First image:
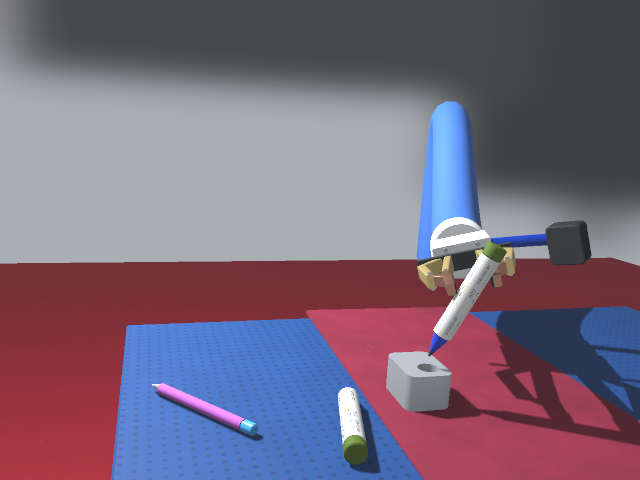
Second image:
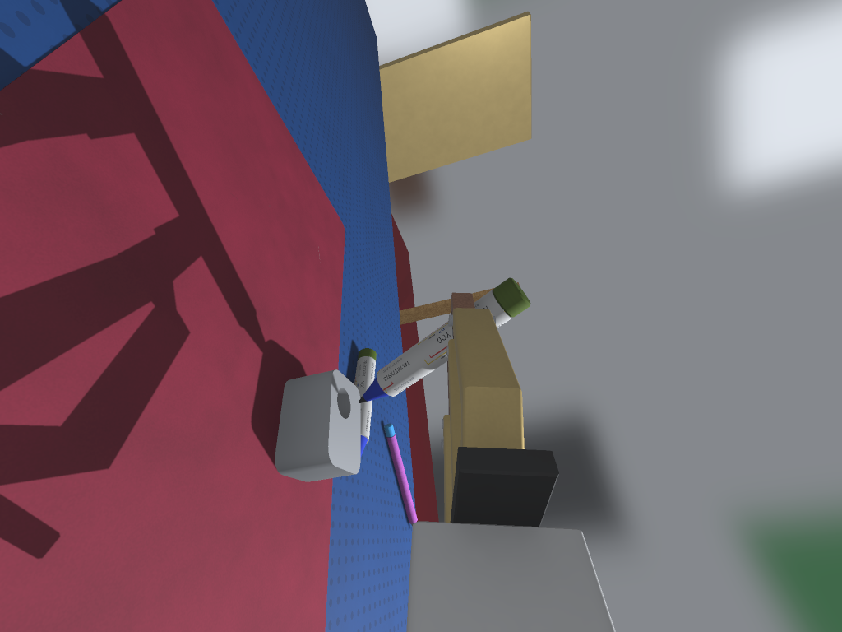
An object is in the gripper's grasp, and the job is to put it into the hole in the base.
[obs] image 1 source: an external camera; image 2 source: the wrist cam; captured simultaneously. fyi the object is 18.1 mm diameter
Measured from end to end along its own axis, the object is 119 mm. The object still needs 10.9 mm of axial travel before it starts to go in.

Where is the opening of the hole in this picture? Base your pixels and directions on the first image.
(427, 367)
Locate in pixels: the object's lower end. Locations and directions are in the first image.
(428, 355)
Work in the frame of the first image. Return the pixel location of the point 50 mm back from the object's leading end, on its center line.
(457, 311)
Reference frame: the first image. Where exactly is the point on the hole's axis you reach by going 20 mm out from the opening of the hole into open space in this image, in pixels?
(429, 347)
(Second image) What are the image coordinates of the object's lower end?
(359, 402)
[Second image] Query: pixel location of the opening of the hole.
(344, 403)
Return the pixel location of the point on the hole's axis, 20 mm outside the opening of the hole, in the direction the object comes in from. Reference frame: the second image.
(373, 397)
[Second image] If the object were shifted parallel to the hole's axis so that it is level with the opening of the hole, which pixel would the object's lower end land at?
(343, 405)
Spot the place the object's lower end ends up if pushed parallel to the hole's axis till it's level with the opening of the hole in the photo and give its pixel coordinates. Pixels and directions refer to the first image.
(427, 367)
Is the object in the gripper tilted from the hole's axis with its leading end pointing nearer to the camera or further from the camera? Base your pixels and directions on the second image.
further
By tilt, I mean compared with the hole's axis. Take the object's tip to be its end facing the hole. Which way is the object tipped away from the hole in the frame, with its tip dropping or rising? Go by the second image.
dropping
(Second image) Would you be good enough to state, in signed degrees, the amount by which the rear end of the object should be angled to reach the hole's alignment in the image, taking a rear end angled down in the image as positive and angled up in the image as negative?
+19°
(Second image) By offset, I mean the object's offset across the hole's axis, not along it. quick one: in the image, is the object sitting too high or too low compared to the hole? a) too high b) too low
b
